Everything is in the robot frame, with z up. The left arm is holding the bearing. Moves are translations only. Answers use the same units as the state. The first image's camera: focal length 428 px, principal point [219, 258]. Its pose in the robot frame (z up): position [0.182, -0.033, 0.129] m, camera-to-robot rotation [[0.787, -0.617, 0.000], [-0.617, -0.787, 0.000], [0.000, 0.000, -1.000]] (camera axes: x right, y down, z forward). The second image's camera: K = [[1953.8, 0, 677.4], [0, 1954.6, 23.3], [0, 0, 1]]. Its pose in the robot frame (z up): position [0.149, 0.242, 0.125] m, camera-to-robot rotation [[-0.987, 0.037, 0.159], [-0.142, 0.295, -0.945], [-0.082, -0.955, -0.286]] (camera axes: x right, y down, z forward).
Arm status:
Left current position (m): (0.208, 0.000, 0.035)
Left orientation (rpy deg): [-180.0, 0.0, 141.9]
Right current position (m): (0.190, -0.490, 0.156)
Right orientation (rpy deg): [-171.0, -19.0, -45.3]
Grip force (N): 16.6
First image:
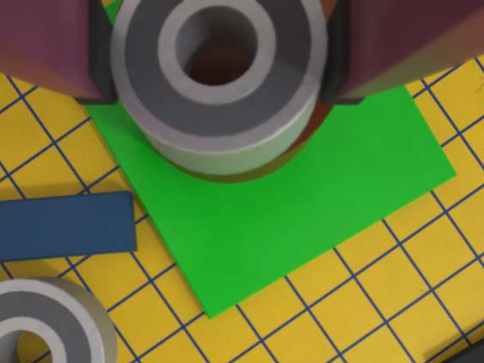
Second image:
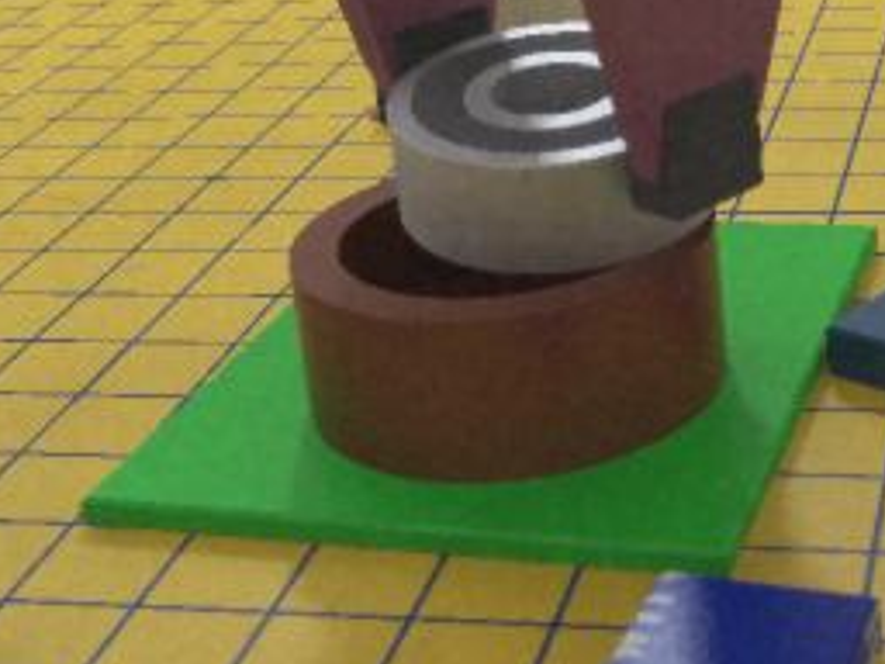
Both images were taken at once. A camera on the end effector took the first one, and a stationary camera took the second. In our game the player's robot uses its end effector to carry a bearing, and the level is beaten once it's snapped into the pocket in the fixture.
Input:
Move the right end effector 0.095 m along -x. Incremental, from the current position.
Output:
(-0.095, 0.000, 0.000)

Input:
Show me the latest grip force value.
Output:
16.6 N

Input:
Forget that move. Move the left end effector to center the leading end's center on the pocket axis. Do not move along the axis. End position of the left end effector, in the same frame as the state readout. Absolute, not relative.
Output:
(0.215, 0.006, 0.035)
